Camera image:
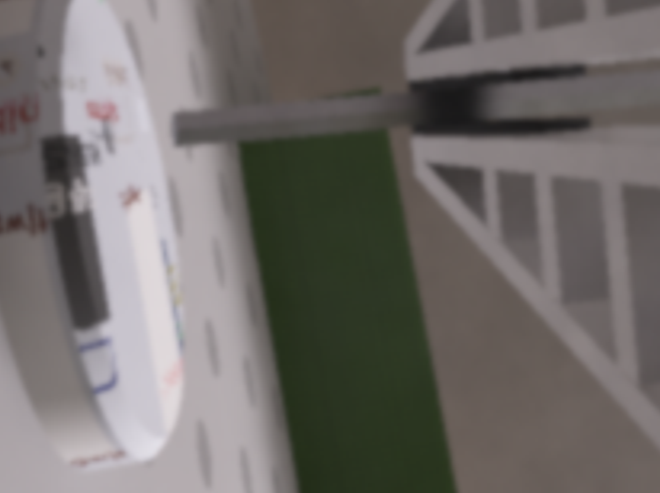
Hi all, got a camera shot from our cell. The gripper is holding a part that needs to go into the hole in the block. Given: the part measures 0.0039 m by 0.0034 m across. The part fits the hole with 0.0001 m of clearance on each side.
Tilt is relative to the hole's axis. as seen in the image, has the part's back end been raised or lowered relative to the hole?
it's been lowered.
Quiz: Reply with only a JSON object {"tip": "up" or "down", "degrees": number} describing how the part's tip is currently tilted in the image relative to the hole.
{"tip": "up", "degrees": 6}
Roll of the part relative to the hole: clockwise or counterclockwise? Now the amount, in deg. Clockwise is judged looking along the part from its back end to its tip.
Unclear from this view: somewhere between 21 deg clockwise and 16 deg counterclockwise. A closer look or another angle would help.
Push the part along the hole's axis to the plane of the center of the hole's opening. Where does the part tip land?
[103, 142]
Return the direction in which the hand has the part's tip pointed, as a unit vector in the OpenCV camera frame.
[-0.98, 0.08, -0.16]
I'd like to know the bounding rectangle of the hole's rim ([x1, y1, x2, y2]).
[102, 115, 113, 151]
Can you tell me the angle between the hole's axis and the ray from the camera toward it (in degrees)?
78 deg
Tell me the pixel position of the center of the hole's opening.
[108, 133]
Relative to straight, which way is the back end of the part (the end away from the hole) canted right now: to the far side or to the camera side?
Far side
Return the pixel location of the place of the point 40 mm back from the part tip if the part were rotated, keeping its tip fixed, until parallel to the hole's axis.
[580, 52]
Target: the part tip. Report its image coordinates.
[172, 129]
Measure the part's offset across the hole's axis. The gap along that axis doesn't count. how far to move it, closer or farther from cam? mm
farther, 3.0 mm
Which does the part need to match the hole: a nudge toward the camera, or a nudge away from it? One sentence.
It needs a nudge away from the camera.
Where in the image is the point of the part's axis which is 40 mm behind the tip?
[565, 95]
